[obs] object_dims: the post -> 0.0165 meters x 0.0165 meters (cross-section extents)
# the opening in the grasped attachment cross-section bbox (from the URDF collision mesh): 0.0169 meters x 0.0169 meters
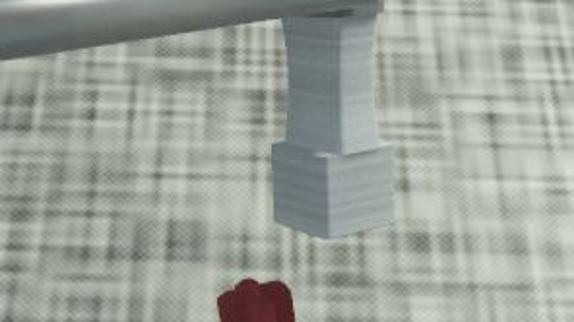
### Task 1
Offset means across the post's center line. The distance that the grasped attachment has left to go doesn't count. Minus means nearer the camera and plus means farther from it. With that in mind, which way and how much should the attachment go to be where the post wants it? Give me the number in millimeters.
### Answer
-4.0 mm
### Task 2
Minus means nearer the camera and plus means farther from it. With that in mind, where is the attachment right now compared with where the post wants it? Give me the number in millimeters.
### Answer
+4.0 mm
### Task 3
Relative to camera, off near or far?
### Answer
Far
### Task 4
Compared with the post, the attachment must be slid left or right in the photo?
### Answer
Left
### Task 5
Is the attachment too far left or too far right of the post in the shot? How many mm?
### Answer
Right, 20.8 mm
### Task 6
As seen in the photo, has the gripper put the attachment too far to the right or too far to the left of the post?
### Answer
It has put it too far to the right.
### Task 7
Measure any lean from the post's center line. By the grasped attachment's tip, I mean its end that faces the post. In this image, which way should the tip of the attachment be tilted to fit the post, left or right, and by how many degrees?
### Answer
Right, 6 degrees
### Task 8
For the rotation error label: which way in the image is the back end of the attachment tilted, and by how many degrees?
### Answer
Right, 6°
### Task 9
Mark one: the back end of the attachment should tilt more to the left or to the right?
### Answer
left
